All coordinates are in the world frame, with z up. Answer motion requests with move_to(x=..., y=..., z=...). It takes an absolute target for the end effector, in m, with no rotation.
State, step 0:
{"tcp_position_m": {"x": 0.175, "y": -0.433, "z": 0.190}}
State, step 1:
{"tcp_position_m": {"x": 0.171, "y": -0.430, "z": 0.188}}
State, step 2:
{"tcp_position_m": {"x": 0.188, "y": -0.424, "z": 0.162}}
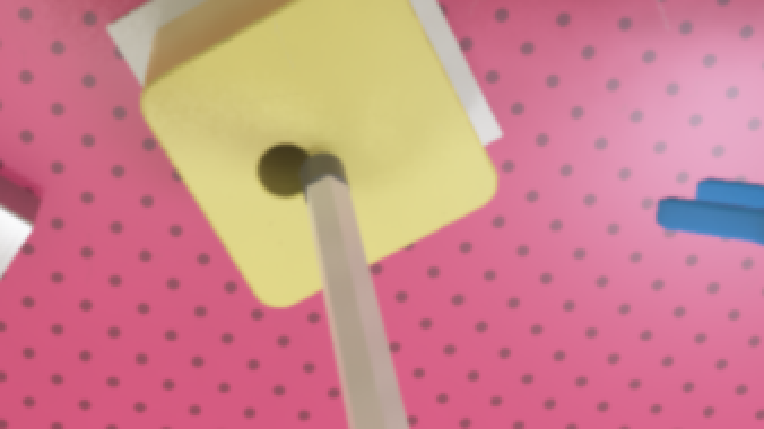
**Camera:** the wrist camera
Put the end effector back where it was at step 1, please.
move_to(x=0.171, y=-0.430, z=0.188)
